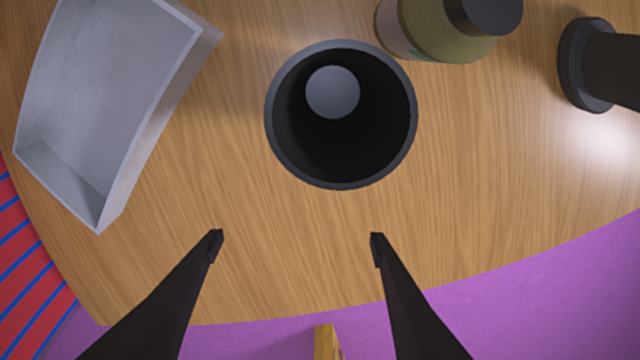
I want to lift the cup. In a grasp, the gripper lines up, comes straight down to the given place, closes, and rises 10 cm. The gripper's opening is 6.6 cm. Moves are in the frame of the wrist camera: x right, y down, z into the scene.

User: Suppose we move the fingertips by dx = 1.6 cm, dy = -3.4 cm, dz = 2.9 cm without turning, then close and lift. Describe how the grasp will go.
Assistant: A finger catches its edge, and pushes it aside.

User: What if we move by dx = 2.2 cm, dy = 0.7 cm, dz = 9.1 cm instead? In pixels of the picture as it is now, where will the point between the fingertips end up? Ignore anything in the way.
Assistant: (335, 223)

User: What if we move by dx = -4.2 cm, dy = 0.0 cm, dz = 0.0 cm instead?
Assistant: (206, 234)

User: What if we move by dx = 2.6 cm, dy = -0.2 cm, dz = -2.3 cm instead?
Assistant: (360, 242)

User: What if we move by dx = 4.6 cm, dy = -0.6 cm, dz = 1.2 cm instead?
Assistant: (391, 218)

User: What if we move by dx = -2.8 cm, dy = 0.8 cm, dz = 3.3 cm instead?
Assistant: (250, 238)

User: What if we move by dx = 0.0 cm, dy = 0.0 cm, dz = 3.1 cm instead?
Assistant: (300, 226)

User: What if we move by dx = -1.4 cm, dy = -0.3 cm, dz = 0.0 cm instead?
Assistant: (263, 229)

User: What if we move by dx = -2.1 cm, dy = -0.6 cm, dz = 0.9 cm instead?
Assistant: (253, 220)
